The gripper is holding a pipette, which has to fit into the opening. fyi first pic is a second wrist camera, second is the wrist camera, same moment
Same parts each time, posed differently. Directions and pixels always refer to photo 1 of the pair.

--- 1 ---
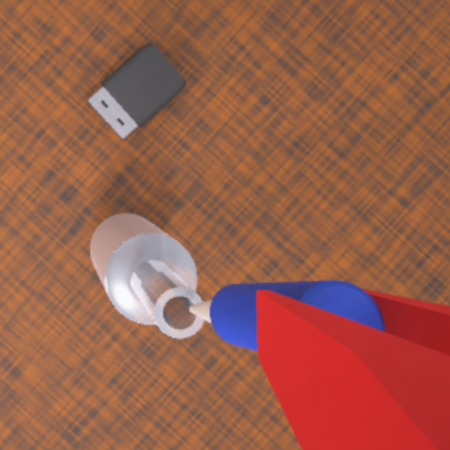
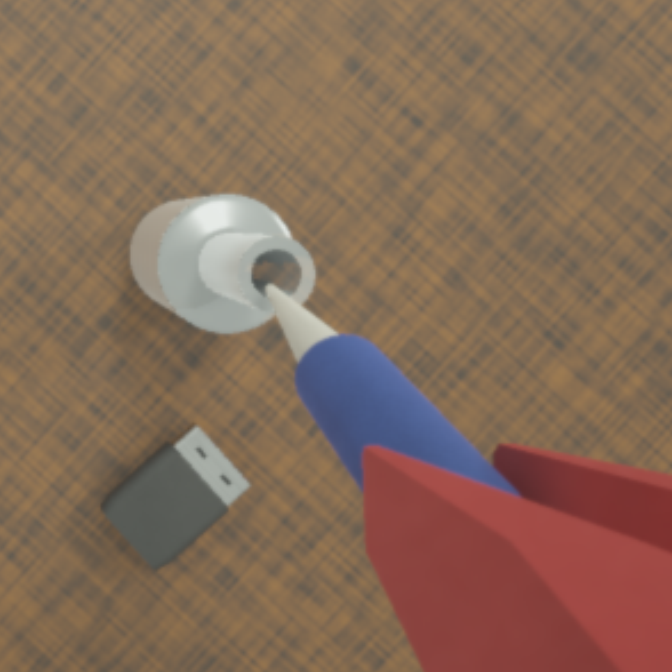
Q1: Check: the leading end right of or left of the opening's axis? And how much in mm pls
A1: Right, 3.1 mm

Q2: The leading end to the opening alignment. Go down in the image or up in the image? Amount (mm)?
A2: Down, 3.1 mm

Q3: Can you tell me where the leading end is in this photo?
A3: (192,309)

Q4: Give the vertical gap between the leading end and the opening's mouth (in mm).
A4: 5.5 mm

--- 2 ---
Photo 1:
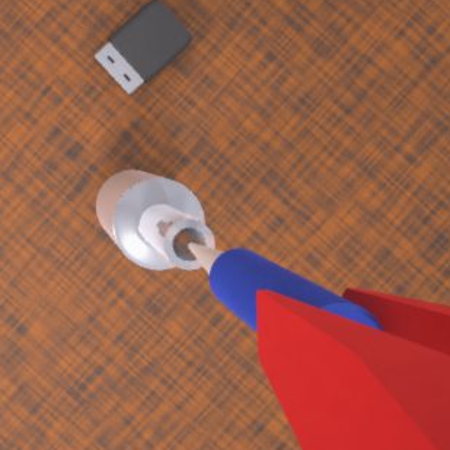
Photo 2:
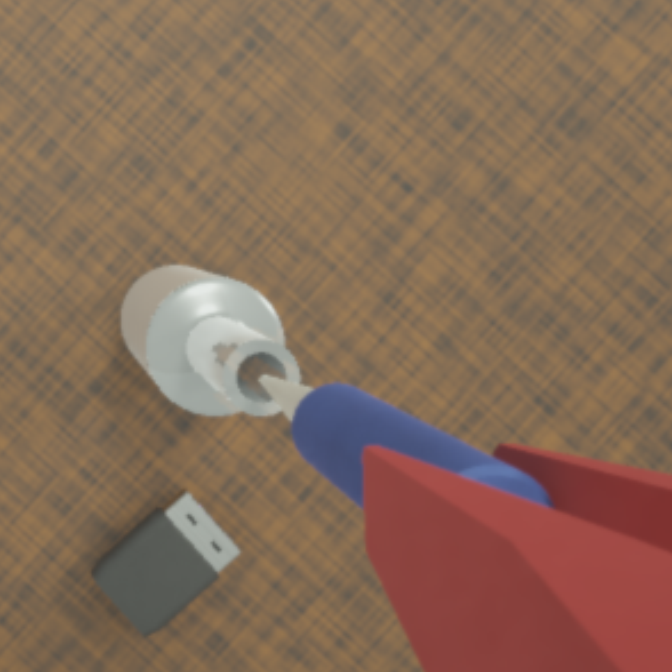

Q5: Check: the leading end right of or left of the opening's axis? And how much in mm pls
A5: 0.0 mm

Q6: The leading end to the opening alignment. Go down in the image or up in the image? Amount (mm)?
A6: 0.0 mm

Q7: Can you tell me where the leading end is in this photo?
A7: (191,245)

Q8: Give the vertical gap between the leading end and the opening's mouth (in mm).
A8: 2.9 mm
